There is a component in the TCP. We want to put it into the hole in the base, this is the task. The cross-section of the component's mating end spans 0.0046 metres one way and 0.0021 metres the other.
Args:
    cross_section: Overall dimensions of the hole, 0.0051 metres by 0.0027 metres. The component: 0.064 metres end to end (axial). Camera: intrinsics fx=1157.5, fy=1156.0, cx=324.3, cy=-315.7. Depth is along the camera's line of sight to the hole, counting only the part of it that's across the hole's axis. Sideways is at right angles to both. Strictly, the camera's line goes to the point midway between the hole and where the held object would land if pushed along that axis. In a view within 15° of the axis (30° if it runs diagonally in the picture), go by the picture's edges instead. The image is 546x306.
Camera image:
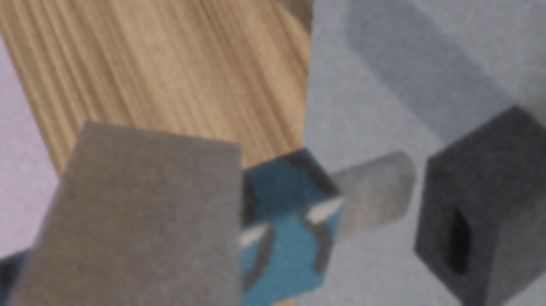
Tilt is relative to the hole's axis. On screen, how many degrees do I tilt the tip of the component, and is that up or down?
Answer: 9°, up
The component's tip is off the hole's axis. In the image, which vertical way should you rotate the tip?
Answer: Up
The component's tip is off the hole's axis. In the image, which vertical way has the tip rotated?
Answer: Down
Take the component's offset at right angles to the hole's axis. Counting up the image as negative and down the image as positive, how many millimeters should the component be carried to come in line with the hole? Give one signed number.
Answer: +4.1 mm
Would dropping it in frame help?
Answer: Yes
